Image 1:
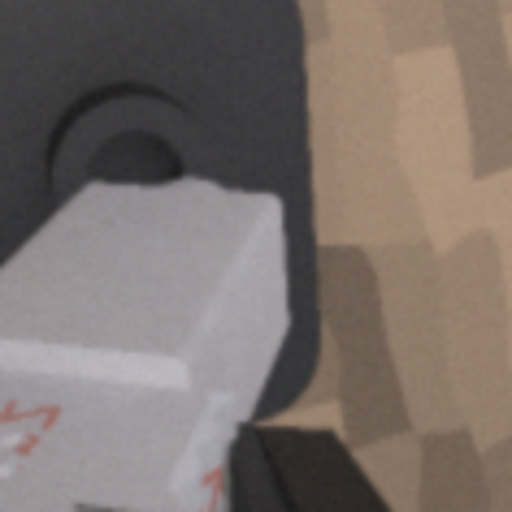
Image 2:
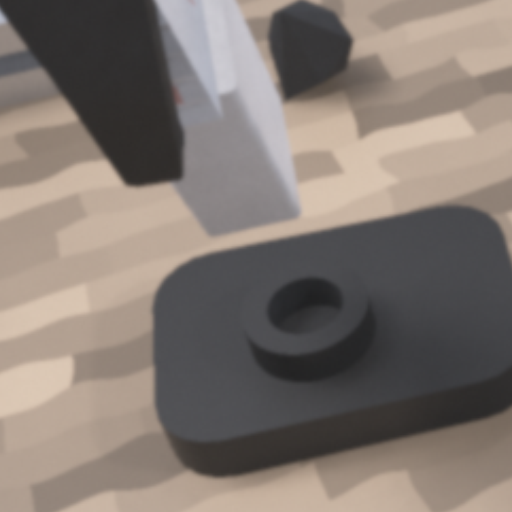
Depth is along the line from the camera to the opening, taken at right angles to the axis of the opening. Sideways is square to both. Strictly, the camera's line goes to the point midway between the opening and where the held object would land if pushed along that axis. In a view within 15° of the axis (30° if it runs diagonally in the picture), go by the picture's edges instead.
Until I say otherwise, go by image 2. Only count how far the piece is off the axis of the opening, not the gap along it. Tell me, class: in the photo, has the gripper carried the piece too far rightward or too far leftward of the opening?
It has carried it too far leftward.
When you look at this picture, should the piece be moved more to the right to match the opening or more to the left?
right
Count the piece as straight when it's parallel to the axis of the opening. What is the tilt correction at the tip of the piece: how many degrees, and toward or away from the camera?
24° toward the camera
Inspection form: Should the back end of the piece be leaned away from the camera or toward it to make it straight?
The back end should be leaned 24° away from the camera.
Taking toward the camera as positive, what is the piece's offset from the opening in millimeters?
-2 mm
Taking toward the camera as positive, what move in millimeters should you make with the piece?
2 mm
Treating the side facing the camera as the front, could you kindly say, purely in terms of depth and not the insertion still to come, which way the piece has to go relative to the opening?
Toward the front
